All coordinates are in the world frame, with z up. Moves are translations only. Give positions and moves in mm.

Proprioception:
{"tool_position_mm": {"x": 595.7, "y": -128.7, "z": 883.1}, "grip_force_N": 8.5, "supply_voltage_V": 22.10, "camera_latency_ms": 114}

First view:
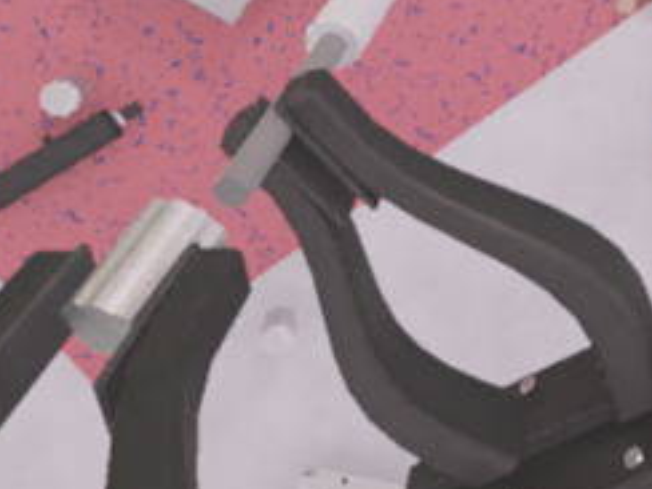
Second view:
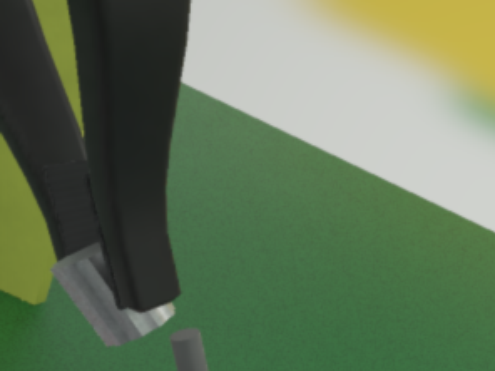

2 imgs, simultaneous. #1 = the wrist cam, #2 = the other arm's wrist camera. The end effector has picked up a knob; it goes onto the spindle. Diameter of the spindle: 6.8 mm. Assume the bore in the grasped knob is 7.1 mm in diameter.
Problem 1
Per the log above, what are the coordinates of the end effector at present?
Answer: {"x": 595.7, "y": -128.7, "z": 883.1}
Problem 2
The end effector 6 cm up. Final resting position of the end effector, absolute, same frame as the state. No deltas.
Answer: {"x": 595.7, "y": -128.7, "z": 943.1}
